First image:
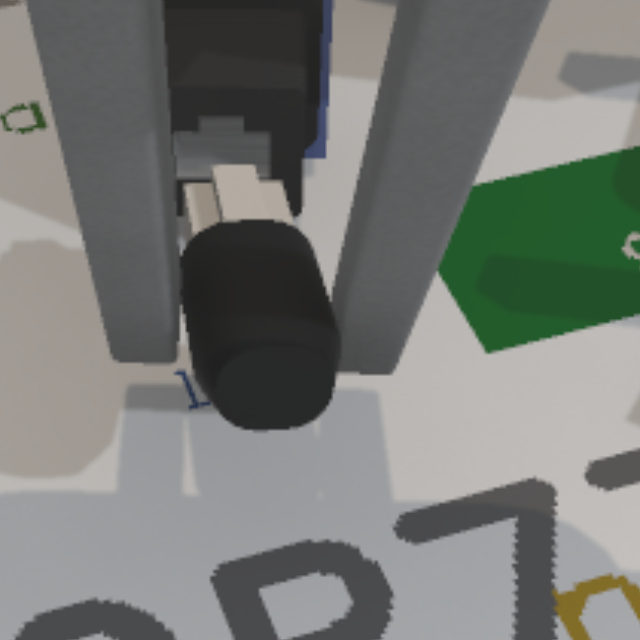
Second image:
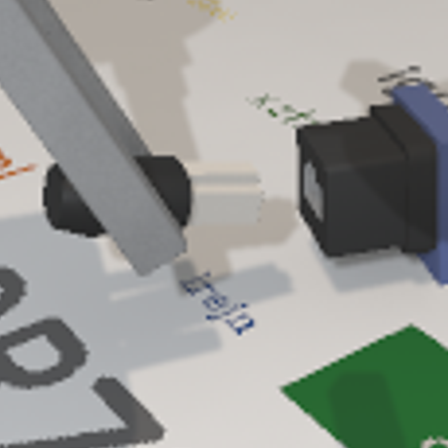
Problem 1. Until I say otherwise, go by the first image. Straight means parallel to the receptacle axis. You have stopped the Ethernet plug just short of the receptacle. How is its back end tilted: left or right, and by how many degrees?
Right, 8°
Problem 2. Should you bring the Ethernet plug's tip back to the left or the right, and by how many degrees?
The right, 8°
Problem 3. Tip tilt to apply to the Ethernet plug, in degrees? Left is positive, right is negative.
-8°
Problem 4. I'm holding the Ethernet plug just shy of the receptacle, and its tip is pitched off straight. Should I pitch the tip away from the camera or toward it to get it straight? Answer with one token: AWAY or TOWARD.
TOWARD
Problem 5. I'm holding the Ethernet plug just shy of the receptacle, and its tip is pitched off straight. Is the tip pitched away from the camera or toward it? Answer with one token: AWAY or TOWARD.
AWAY
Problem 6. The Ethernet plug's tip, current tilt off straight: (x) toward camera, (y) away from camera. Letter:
y
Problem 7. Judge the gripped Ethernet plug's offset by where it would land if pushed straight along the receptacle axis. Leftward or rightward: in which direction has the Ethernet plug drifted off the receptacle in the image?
Rightward
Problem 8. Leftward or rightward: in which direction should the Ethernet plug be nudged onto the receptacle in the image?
Leftward
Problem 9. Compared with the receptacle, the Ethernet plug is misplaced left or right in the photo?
Right
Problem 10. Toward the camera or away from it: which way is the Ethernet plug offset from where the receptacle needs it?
Toward
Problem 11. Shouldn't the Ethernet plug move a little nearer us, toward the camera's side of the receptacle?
No
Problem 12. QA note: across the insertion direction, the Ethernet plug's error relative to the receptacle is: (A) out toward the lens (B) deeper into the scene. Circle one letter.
A
